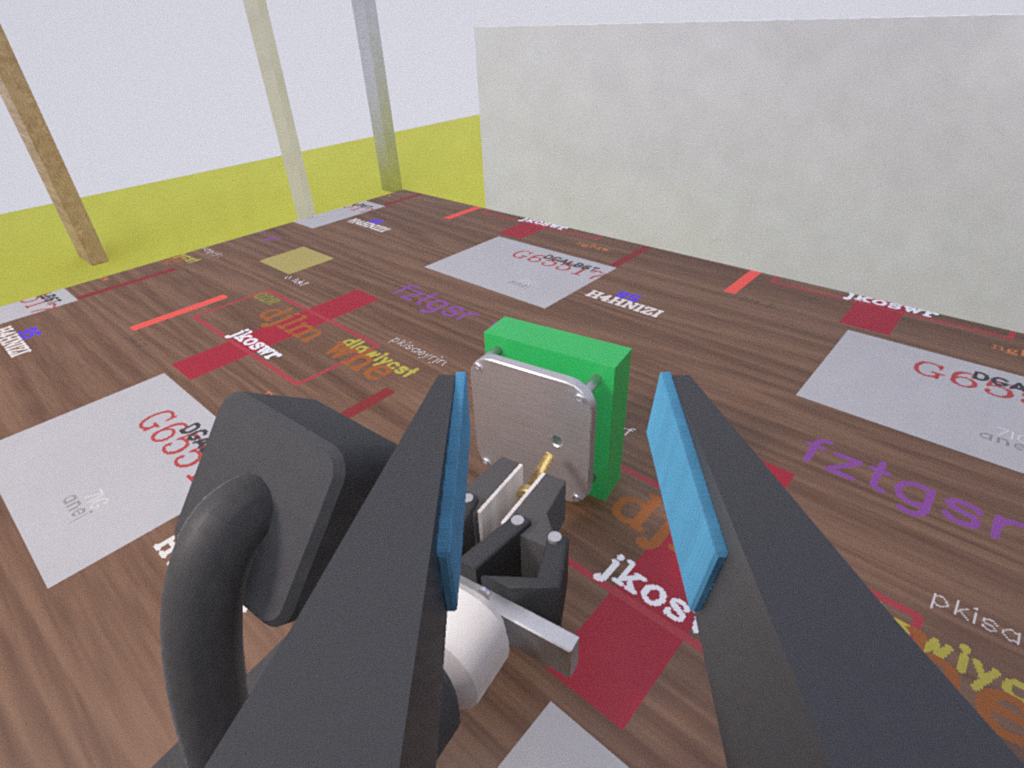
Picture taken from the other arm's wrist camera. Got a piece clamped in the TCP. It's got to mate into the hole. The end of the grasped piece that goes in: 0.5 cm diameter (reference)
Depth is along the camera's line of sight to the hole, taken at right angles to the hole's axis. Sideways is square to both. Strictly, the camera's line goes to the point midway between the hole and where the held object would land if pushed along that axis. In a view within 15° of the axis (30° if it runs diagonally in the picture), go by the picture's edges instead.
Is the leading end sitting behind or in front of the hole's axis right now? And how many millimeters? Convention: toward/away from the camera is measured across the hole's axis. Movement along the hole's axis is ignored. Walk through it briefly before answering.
Leading end at [548, 456], hole at [556, 441]
Gap along the axis ≈ 7.2 mm
Pushed straight in, it lands at [556, 447]
Its miss has a component of 4.5 px away from the viewer
Scale that way ≈ 1.5 px/mm
Offset = 4.5 / 1.5 = 3.0 mm
Answer: 3.0 mm behind

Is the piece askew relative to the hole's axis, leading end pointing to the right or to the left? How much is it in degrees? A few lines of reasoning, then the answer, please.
Leading end at [548, 456]
10 mm back along its center line: [540, 471]
If it were straight, that would be at [537, 469]
The difference has a component of 3.4 px to the right
At about 2.35 px/mm, that's 3.4 / 2.35 = 1.4 mm
Its back end leans asin(1.4 / 10) = 8° that way, so its leading end points to the left
Answer: 8° left
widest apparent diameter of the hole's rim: 12 px
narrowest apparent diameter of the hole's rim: 8 px
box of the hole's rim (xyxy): [551, 436, 561, 446]
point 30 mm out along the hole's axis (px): [521, 481]
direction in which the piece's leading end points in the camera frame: [0.40, -0.55, 0.74]
